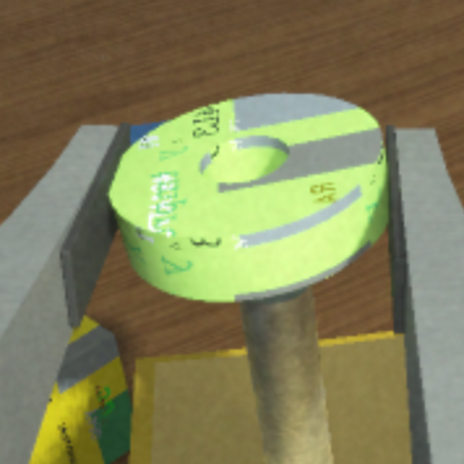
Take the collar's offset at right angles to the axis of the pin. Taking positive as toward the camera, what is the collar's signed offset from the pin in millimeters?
+2.2 mm
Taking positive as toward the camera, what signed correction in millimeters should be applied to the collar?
-2.2 mm
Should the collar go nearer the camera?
No
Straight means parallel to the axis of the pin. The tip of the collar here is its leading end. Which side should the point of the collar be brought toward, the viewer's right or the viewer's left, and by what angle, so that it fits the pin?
The viewer's left, 5°
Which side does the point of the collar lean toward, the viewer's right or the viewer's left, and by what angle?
The viewer's right, 5°
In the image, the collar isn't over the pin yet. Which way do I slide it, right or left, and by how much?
Right, 0.9 mm
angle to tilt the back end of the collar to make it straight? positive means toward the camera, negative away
+2°
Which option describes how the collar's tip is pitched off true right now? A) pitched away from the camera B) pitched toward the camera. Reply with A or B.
B
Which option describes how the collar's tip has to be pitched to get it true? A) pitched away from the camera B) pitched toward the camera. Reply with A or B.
A
